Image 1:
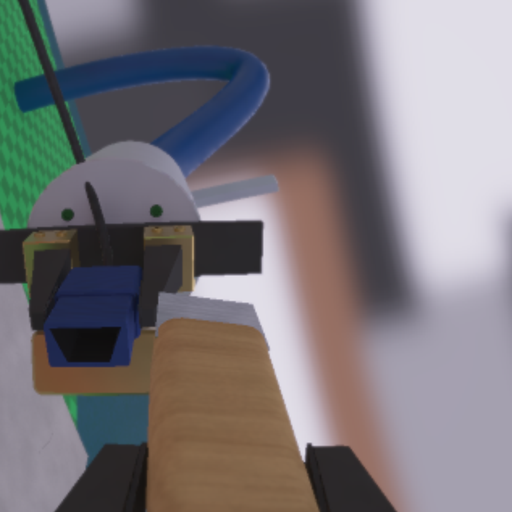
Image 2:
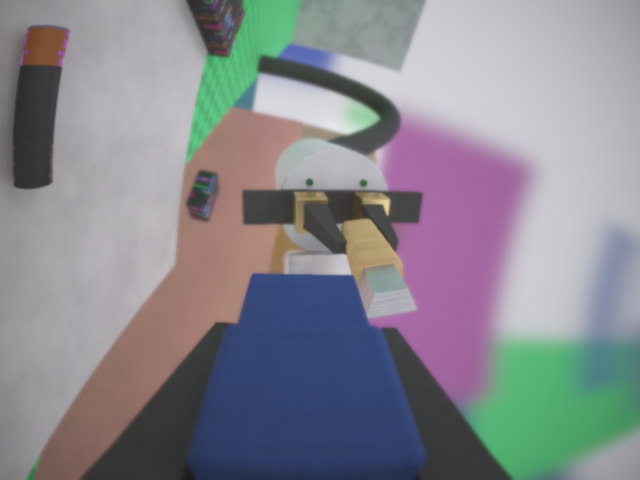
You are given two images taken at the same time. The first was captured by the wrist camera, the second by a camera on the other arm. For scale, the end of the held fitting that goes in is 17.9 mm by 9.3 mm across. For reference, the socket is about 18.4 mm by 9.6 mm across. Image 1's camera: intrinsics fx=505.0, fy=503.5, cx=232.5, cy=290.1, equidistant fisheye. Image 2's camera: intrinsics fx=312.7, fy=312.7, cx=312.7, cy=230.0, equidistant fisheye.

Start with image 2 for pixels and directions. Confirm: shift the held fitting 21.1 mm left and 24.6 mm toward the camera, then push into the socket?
No. Roll the held fitting 9 degrees counterclockwise, as seen from its rear end. Then make that move, and guide it straight in.
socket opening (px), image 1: [86, 345]
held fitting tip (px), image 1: [202, 319]
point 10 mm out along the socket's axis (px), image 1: [79, 364]
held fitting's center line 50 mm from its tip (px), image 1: [227, 505]
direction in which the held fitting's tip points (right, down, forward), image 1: [-0.10, -0.34, 0.93]
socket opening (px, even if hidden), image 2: [302, 300]
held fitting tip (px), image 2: [391, 303]
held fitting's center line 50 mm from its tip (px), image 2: [362, 242]
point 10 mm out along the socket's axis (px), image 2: [301, 277]
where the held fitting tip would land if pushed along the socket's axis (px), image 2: [413, 352]
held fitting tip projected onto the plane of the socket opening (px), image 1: [197, 279]
